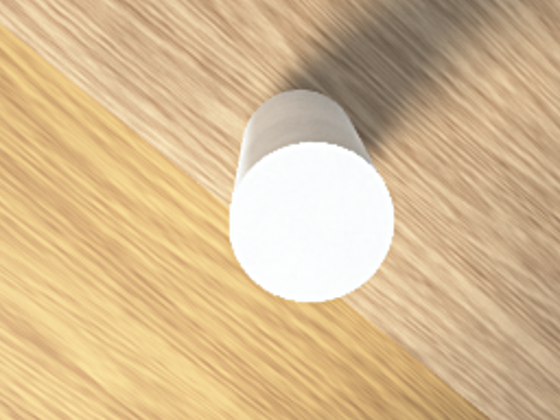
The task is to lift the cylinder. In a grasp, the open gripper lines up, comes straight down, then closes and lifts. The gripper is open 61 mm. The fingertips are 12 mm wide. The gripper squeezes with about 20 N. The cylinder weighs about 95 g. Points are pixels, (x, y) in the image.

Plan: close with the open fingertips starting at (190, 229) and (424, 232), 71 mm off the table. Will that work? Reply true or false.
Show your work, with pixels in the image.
Way in: clear.
The fingers overlap it by 19 mm from their tips.
Width at the pads: 38 mm
Once gripped, the pads press on it head-on.
Weight: about 95 g
Center of mass: (304, 180), 7 mm horizontally from the middle of where it's gripped
The pads can hold that.
Answer: true
